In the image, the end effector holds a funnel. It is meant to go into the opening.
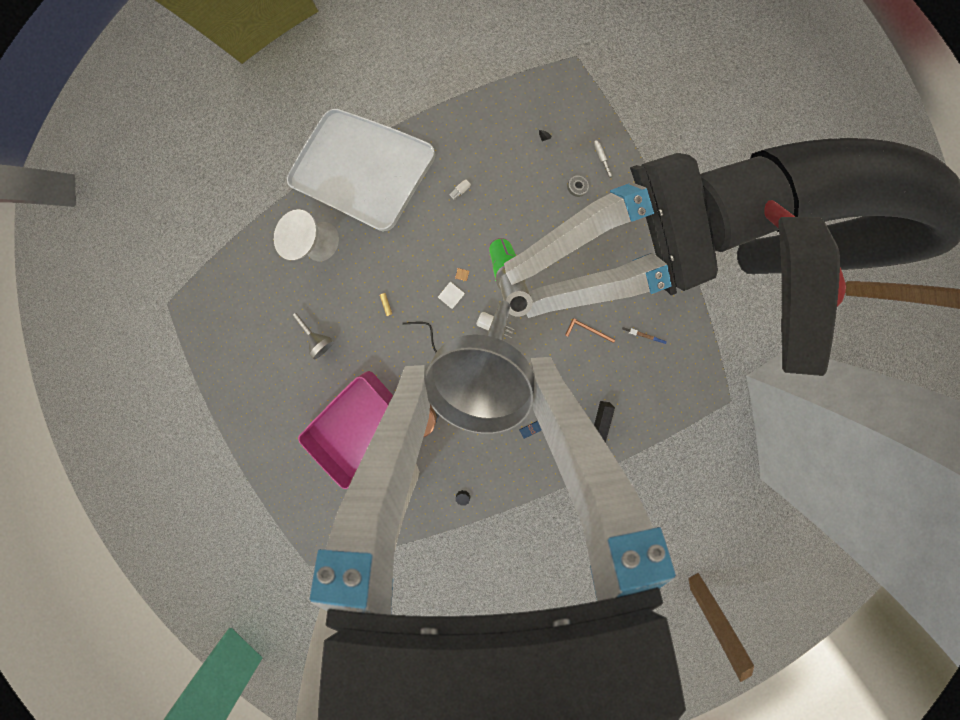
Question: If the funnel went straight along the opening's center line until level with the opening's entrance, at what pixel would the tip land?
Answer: (504, 305)
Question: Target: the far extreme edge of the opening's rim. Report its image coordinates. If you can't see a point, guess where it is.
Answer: (520, 311)
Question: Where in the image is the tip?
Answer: (504, 306)
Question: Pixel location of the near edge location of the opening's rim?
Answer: (516, 296)
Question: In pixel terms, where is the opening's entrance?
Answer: (518, 304)
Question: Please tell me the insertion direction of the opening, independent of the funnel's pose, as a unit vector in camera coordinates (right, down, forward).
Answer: [-0.04, -0.58, 0.81]
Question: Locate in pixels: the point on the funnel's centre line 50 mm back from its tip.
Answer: (491, 349)
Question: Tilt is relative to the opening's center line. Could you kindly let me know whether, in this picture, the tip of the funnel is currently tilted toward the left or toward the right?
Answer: The tip is tilted toward the right.
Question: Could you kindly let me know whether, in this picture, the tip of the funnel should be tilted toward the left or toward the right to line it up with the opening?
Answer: The tip should be tilted toward the left.
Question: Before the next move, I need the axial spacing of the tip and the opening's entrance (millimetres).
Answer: 1.0 mm
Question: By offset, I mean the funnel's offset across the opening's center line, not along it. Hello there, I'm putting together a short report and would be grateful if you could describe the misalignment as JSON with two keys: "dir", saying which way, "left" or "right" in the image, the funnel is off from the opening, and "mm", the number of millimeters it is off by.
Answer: {"dir": "left", "mm": 9.0}
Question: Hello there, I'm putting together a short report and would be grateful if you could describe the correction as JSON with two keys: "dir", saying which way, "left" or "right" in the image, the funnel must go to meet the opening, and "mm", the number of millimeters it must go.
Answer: {"dir": "right", "mm": 9.0}
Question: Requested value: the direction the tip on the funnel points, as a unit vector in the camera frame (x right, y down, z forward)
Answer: [0.19, -0.58, 0.79]
